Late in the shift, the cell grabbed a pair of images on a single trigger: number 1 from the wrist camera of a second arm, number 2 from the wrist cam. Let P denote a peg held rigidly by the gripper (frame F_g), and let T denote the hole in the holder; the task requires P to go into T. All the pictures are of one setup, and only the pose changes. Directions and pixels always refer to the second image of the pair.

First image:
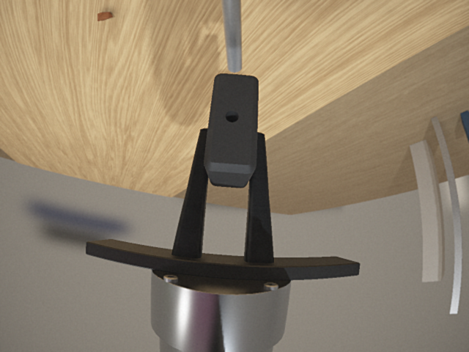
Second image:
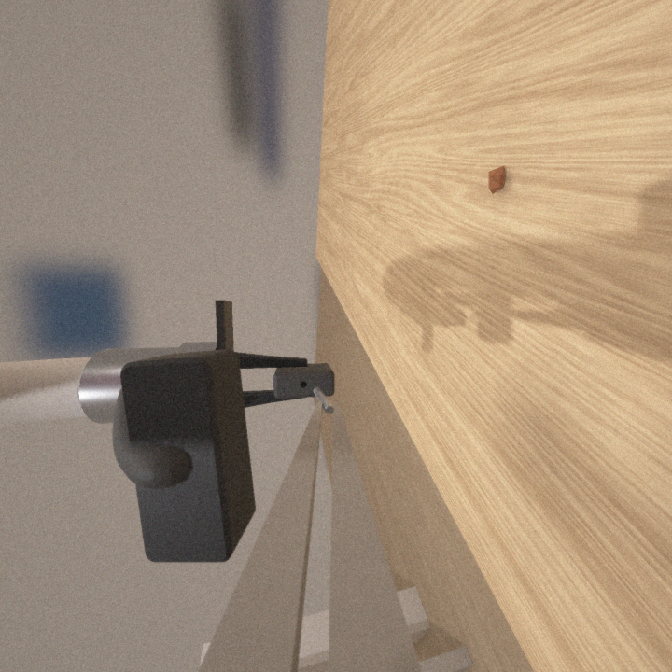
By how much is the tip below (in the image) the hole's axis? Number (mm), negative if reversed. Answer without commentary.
-0.3
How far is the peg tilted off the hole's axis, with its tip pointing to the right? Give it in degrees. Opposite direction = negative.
-4

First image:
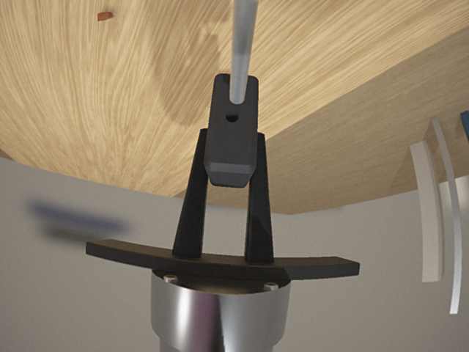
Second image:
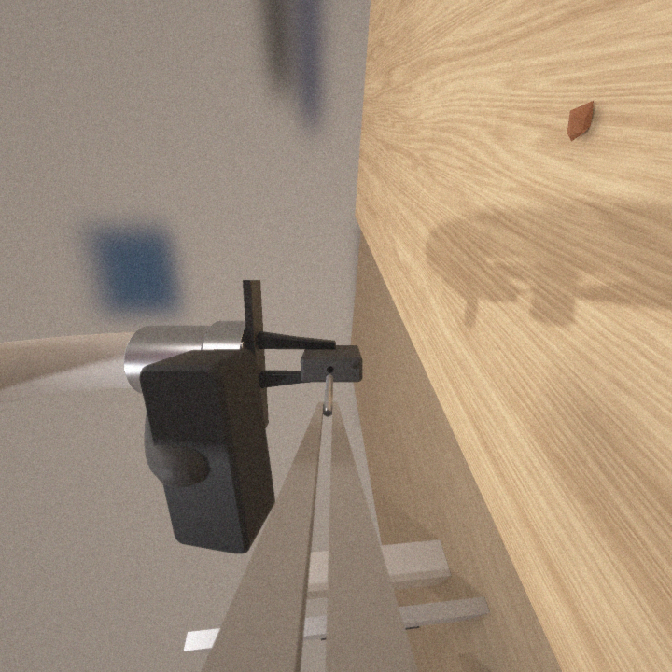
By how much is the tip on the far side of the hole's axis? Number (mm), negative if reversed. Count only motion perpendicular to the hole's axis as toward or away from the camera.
+1.2
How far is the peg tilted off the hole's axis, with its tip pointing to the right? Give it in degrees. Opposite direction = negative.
0

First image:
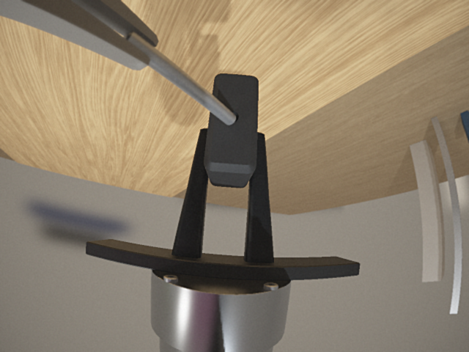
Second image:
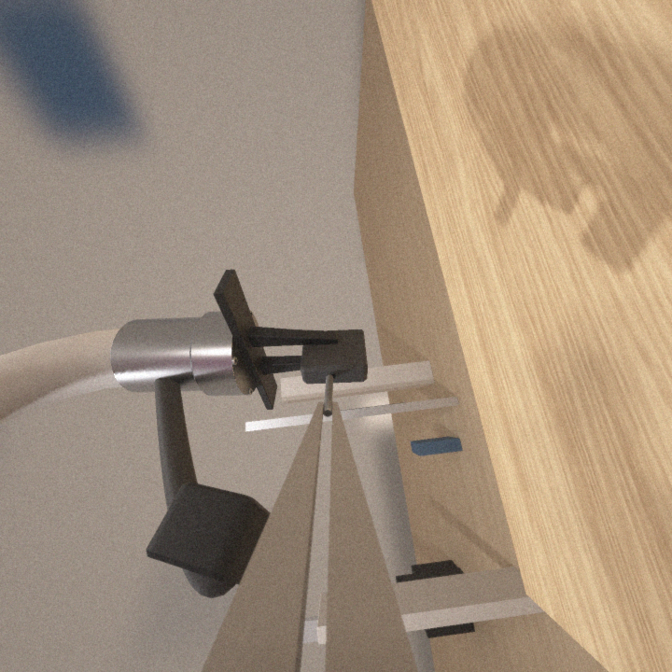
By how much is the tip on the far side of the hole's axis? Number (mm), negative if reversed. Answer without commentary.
-0.1
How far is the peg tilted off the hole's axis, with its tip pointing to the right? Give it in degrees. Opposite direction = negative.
+1

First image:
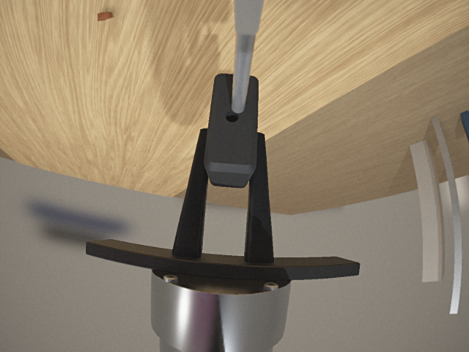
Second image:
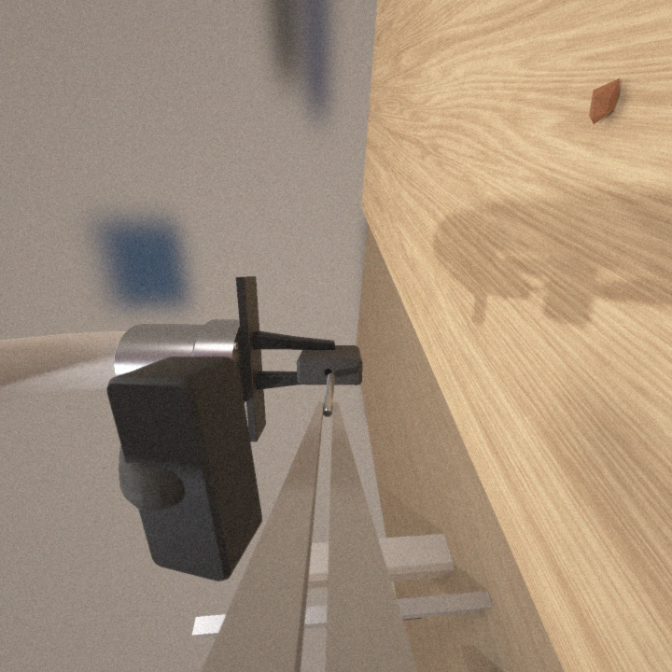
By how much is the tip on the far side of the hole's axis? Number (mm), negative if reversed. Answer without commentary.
+1.6
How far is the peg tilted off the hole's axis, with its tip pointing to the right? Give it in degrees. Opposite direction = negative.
0

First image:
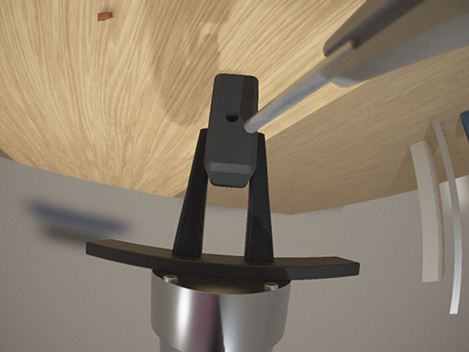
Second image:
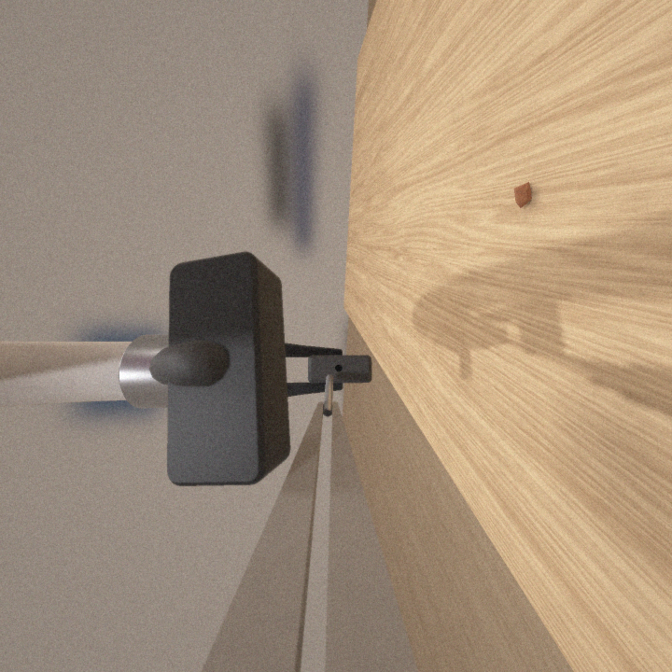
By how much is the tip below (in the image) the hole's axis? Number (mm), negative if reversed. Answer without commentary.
+6.2
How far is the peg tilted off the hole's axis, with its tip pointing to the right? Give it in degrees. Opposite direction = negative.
+2
